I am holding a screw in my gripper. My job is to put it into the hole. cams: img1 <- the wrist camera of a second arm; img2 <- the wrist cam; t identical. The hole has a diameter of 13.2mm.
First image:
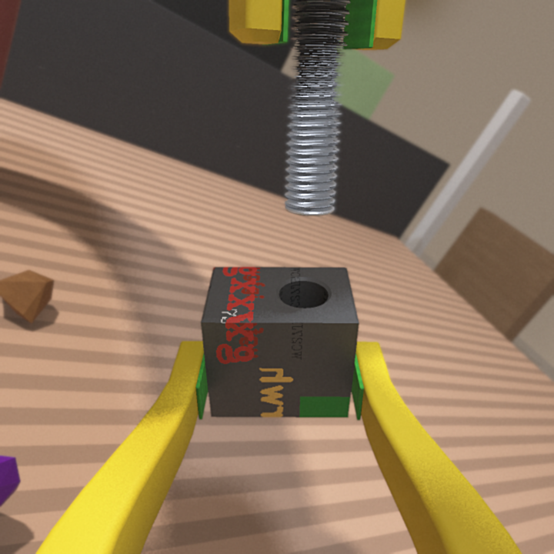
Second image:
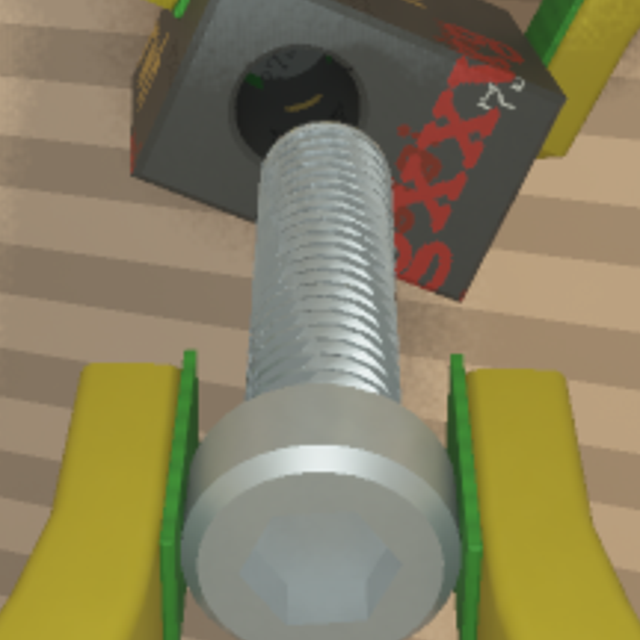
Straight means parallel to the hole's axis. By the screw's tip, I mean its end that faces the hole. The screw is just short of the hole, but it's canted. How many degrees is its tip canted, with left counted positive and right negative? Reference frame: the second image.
-7°

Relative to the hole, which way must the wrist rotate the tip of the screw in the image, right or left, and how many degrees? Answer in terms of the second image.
Left, 7 degrees

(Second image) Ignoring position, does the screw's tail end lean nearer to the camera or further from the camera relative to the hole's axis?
further

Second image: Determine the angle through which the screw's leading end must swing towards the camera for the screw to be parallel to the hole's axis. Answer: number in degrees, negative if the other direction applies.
-7

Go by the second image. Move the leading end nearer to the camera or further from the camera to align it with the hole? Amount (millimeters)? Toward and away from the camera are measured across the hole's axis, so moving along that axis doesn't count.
further, 2.1 mm

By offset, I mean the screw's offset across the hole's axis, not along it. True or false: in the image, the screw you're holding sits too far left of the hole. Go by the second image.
False

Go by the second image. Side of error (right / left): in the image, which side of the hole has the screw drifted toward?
Right

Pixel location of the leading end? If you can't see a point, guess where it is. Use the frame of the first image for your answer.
(309, 209)

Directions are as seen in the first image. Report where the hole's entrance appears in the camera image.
(303, 291)

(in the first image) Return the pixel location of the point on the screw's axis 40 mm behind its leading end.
(320, 16)

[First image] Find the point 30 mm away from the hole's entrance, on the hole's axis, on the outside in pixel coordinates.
(307, 185)

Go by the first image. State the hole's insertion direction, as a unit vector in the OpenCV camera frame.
[0.00, 0.84, 0.54]

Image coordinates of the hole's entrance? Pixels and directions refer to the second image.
(298, 111)

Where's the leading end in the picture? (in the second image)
(325, 175)

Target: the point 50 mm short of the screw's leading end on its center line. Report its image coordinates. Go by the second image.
(320, 540)

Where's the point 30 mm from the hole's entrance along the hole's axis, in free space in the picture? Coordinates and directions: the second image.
(325, 220)

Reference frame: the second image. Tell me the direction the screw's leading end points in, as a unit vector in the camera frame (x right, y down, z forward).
[0.02, -0.46, 0.89]

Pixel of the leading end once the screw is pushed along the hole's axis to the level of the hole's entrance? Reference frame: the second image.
(303, 90)

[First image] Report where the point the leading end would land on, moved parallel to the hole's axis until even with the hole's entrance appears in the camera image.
(305, 296)

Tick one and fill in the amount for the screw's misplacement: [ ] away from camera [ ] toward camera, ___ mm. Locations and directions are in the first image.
Toward camera, 2.3 mm

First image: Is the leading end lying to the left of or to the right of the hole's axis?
right
